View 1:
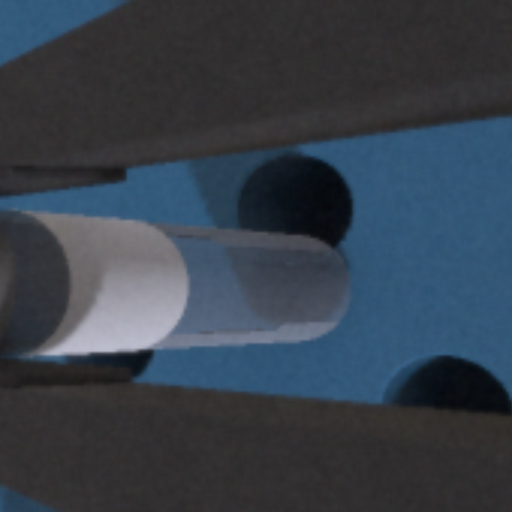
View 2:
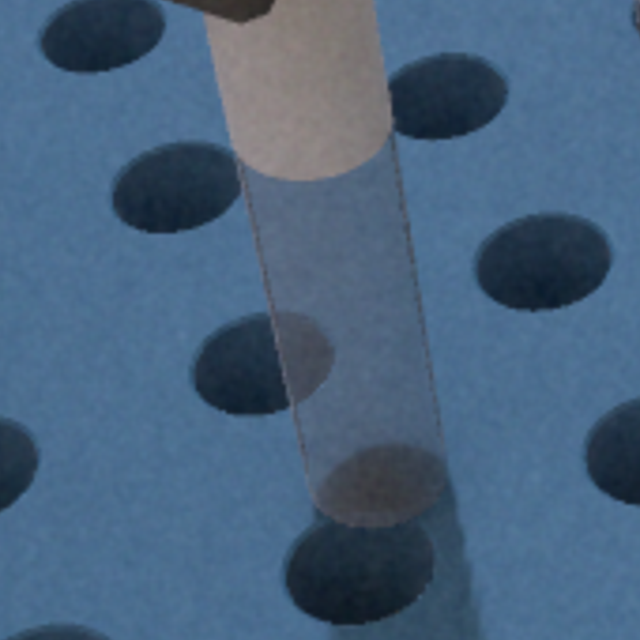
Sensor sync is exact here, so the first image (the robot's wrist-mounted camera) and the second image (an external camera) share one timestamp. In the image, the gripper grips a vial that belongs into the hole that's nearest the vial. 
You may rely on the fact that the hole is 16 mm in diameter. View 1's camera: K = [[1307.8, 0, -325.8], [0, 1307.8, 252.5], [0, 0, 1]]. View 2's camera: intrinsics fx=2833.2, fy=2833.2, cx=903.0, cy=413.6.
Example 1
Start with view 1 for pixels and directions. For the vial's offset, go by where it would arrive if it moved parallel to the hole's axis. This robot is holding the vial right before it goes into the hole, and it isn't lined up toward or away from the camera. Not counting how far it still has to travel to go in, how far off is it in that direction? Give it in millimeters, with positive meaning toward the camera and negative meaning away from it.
+1.4 mm

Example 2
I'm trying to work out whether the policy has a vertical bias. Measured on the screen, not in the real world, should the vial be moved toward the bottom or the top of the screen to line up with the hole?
Top

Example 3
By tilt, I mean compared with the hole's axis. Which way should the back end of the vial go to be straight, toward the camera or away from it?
Toward the camera, by 4°.

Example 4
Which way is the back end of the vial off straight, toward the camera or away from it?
Away from the camera, by 4°.

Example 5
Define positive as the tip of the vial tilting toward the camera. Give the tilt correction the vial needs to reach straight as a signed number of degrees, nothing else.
-4
